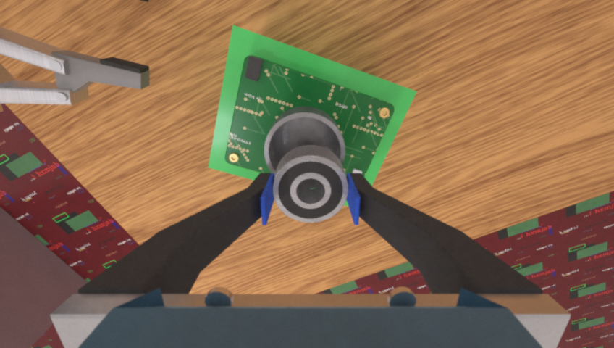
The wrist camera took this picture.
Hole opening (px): (304, 153)
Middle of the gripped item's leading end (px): (310, 177)
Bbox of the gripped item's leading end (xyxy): [276, 145, 344, 206]
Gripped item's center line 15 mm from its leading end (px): (310, 190)
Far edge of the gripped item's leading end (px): (310, 206)
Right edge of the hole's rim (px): (340, 152)
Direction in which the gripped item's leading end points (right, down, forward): [-0.02, -0.42, 0.91]
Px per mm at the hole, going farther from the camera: 1.8
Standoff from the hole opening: 2 mm
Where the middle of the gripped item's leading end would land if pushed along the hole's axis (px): (310, 175)
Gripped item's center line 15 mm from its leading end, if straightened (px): (310, 190)
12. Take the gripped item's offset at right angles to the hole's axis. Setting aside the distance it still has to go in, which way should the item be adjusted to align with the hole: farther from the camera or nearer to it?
Nearer
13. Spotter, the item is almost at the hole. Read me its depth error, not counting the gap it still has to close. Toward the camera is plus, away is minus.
-13 mm
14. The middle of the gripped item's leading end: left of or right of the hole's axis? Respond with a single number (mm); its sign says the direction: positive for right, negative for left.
3
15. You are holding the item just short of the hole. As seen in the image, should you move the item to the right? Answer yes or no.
No
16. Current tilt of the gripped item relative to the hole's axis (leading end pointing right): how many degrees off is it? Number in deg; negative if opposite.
0
